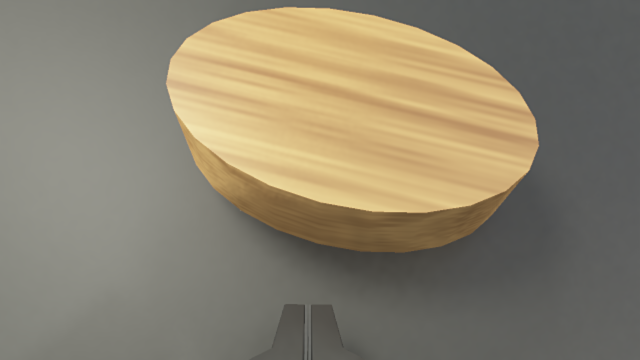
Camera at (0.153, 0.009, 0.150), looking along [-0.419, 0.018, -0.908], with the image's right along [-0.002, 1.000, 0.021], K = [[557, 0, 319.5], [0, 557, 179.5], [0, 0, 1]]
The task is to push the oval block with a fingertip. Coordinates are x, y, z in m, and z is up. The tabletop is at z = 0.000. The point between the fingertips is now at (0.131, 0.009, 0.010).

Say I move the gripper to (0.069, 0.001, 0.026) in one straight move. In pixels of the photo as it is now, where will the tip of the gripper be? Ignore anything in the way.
(279, 89)

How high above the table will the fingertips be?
0.026 m

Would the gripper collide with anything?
Yes

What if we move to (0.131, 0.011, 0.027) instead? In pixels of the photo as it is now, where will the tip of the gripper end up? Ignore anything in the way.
(318, 324)

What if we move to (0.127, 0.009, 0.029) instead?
(308, 305)

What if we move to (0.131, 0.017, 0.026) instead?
(345, 325)
